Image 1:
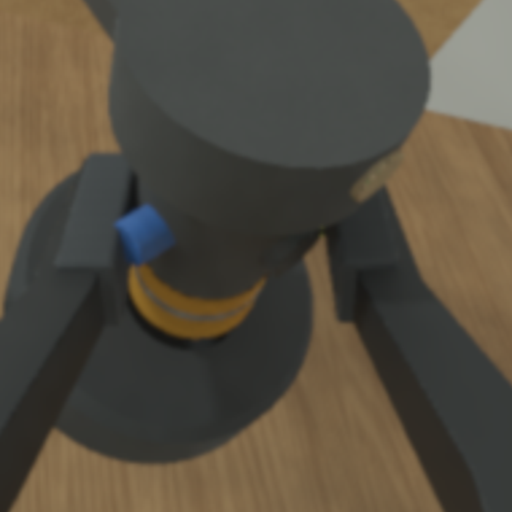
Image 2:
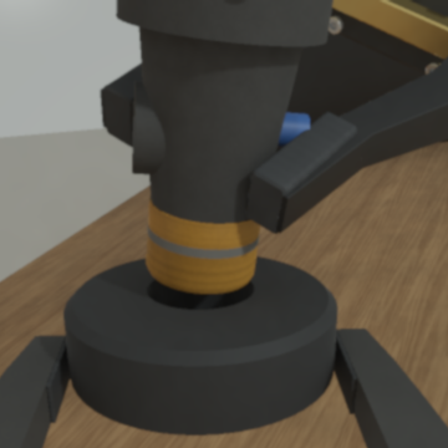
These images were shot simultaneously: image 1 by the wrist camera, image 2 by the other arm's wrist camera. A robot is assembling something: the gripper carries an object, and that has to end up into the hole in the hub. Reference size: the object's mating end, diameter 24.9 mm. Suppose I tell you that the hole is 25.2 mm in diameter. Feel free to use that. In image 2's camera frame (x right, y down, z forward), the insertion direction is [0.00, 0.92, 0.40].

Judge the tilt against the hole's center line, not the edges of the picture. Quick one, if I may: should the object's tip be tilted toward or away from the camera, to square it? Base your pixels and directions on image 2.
Toward
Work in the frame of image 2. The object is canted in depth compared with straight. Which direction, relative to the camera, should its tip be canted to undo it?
Toward the camera
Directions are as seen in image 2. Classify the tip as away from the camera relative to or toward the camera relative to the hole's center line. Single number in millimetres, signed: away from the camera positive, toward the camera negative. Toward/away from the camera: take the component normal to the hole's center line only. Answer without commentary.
0.1
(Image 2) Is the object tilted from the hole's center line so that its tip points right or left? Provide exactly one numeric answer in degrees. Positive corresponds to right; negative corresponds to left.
-5.9
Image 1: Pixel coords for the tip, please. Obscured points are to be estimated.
(192, 278)
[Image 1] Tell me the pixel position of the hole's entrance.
(185, 287)
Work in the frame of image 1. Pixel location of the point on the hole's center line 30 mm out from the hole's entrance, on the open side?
(237, 214)
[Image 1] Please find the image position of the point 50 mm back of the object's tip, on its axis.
(249, 119)
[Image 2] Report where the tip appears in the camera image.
(200, 269)
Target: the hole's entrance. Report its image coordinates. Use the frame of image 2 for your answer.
(200, 288)
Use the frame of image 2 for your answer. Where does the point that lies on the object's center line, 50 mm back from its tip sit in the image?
(221, 40)
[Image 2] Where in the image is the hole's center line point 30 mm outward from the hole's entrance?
(197, 159)
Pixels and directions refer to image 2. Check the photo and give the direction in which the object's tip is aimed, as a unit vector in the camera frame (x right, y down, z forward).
[-0.11, 0.87, 0.48]
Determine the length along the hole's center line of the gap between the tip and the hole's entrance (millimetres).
4.6 mm
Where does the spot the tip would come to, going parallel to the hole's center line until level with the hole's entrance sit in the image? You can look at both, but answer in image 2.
(200, 288)
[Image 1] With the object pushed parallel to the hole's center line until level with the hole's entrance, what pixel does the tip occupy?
(185, 288)
